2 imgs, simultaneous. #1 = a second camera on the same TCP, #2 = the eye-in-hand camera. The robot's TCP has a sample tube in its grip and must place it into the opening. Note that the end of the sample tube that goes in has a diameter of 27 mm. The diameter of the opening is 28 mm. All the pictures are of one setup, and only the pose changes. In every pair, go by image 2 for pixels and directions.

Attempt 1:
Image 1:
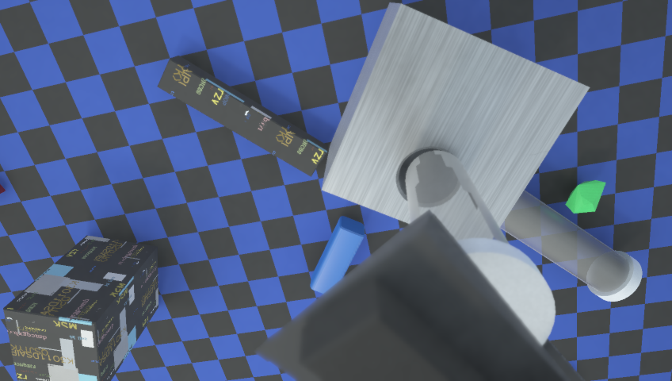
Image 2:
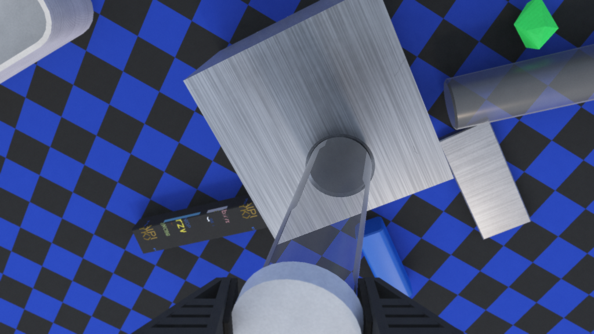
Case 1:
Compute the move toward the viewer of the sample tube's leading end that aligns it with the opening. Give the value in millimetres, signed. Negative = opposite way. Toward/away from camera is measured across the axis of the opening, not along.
-3
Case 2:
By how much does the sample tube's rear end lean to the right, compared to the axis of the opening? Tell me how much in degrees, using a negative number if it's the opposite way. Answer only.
-6.1
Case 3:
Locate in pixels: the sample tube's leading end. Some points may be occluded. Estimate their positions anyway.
(340, 165)
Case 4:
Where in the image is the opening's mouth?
(340, 166)
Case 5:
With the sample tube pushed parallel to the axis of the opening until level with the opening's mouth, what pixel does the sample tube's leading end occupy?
(340, 161)

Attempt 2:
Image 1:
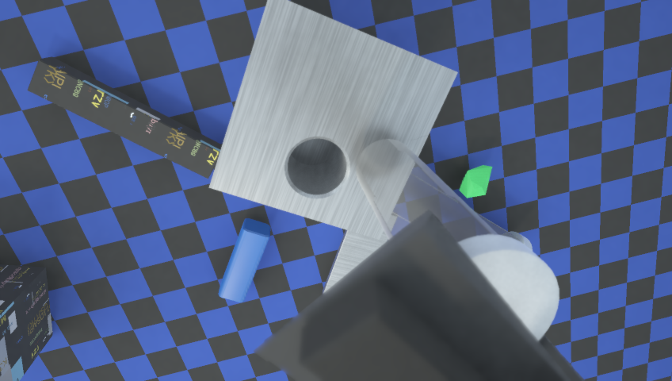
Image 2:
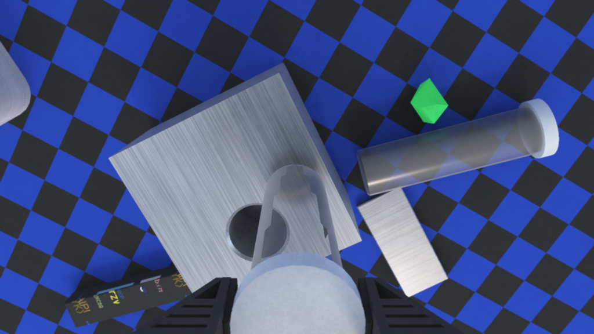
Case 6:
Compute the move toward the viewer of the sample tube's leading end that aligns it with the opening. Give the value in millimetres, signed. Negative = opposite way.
-26
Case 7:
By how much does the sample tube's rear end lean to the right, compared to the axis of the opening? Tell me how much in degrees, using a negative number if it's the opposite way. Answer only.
0.5
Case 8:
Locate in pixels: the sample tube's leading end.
(295, 192)
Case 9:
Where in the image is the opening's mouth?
(257, 233)
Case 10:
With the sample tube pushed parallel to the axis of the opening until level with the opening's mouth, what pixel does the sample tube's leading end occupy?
(295, 185)
